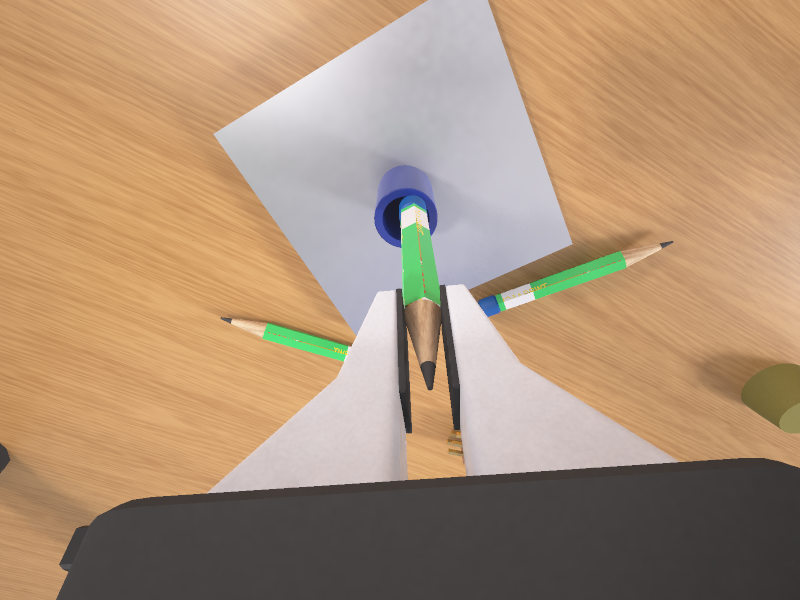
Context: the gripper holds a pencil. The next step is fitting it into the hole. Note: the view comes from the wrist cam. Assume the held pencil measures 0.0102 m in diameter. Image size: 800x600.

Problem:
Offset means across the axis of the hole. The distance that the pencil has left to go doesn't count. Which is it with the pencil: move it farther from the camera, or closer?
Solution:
Move it farther from the camera, 4.6 mm.
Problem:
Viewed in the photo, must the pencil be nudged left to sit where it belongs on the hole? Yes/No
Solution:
Yes
